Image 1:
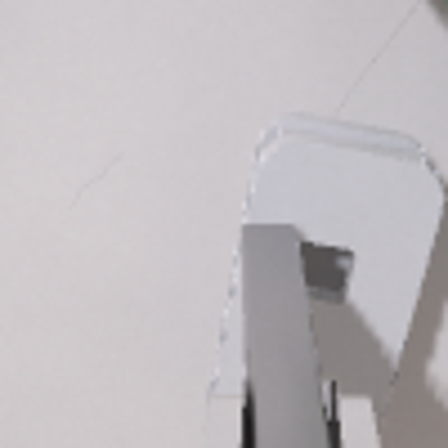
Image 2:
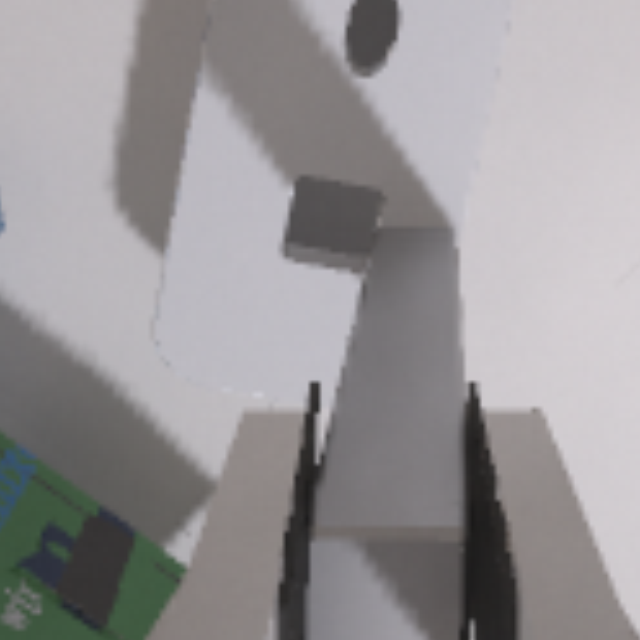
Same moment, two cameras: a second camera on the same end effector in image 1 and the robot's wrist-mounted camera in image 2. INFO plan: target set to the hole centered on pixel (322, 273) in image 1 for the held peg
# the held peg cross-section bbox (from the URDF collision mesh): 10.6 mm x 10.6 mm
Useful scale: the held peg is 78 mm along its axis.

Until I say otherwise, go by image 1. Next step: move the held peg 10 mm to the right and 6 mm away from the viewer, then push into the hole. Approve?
Not yet. Tilt the held peg's tail end 2 degrees to the left and 5 degrees toward the viewer, pivoting on its leading end. Turn it 10 degrees clockwise, as seen from its tail end. Then make that move, and push it straight in.

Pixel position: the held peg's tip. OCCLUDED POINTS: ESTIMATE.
(268, 248)

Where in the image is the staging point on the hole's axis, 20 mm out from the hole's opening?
(327, 314)

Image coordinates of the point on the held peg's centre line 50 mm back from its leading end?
(282, 386)

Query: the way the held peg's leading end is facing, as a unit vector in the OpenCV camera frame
[0.00, -0.51, 0.86]

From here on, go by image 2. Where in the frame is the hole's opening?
(332, 224)

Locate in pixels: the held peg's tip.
(415, 266)

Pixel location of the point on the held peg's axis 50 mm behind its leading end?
(401, 425)

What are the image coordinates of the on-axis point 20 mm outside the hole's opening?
(322, 281)

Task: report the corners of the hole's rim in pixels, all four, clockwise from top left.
(295, 173), (385, 190), (368, 275), (278, 259)

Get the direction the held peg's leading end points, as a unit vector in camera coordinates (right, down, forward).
[-0.04, -0.12, 0.99]

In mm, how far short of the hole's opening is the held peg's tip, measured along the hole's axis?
1 mm

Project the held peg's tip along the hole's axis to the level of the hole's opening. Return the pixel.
(414, 264)

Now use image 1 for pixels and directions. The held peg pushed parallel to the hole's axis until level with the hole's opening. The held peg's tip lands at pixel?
(268, 247)
